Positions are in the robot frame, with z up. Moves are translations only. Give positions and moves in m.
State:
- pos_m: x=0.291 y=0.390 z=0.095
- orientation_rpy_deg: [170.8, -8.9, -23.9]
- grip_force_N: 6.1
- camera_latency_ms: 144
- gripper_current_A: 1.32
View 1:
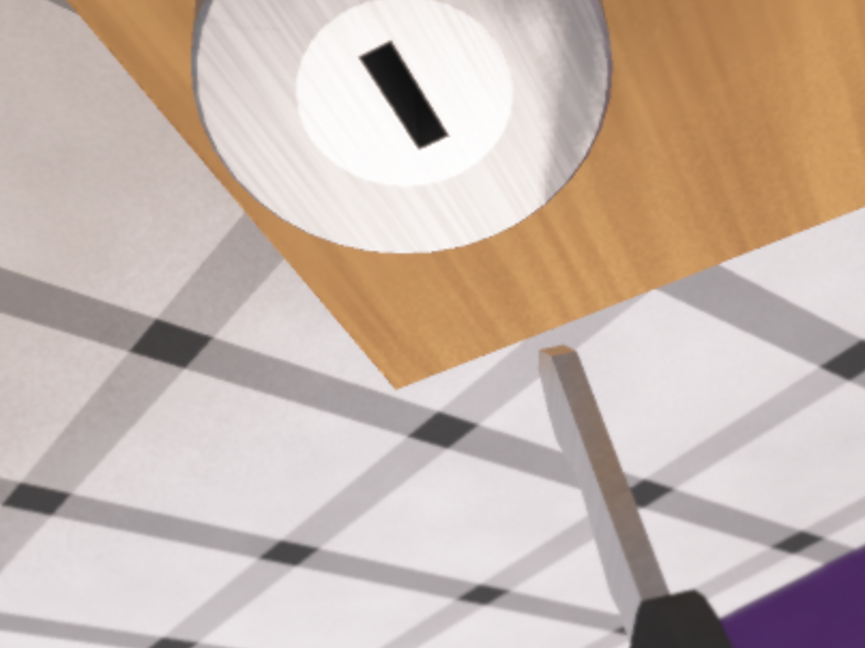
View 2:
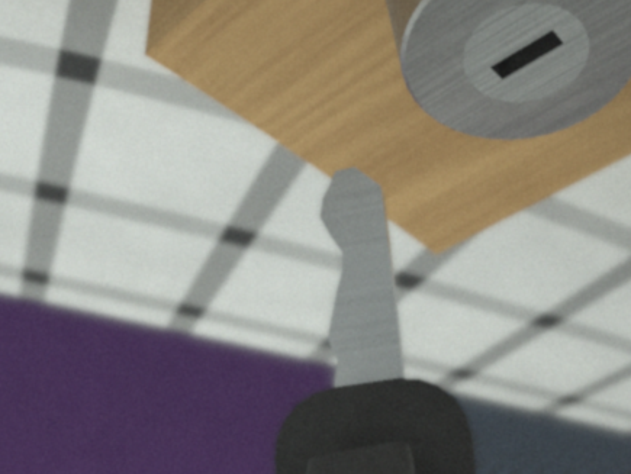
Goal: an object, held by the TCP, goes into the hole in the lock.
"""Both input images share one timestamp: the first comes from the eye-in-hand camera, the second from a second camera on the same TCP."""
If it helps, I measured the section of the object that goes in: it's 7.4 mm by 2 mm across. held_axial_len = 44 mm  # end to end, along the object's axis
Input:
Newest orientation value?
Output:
[170.8, -8.9, -23.9]

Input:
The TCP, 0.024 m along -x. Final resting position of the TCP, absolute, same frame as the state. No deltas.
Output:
x=0.267 y=0.390 z=0.095
